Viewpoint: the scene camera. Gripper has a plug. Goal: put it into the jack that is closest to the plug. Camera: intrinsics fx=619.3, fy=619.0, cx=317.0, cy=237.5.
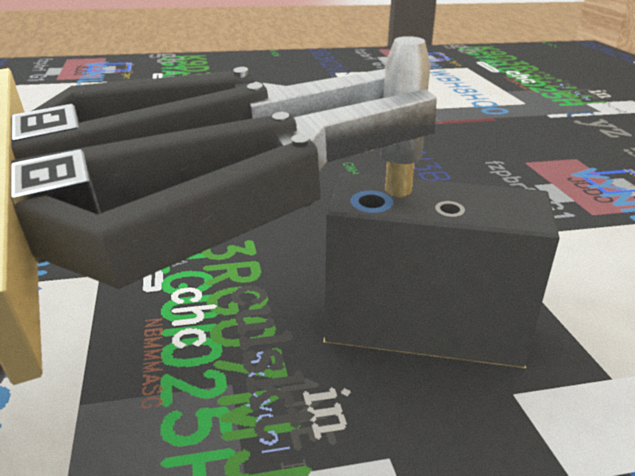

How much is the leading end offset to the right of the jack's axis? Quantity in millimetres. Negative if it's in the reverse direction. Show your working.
Leading end at (398, 193), jack at (371, 201)
Gap along the axis ≈ 3.0 mm
Pushed straight in, it lands at (397, 200)
Its miss has a component of 25.6 px to the right
Scale that way ≈ 2.95 px/mm
Offset = 25.6 / 2.95 = 8.7 mm
=> 8.7
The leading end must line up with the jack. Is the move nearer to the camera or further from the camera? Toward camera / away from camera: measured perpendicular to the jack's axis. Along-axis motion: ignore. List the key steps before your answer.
Leading end at (398, 193), jack at (371, 201)
Gap along the axis ≈ 3.0 mm
Pushed straight in, it lands at (397, 200)
Its miss has a component of 2.3 px further from the camera
Scale that way ≈ 1.5 px/mm
Offset = 2.3 / 1.5 = 1.5 mm
=> Nearer
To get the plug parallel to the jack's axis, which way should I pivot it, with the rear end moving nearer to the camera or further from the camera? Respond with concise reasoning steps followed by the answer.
If it were straight, the plug would be seen about 60° from end-on
It's seen about 62° from end-on
Its rear end leans 62 - 60 = 2° further from the camera, so its leading end points nearer to the camera
=> Nearer
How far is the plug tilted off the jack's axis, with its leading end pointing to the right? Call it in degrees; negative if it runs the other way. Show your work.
Leading end at (398, 193)
50 mm back along its center line: (409, 43)
If it were straight, that would be at (411, 45)
The difference has a component of 2.1 px to the left
At about 3.42 px/mm, that's 2.1 / 3.42 = 0.6 mm
Its rear end leans asin(0.6 / 50) = 1° that way, so its leading end points to the right
=> 1
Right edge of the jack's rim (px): (385, 202)
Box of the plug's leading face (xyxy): [388, 189, 407, 197]
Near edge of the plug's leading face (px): (398, 197)
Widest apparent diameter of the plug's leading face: 18 px
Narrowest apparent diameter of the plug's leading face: 9 px
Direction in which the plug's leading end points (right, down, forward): [0.00, 0.85, 0.53]
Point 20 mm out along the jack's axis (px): (375, 148)
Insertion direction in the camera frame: [0.00, 0.82, 0.57]
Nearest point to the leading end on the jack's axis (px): (372, 193)
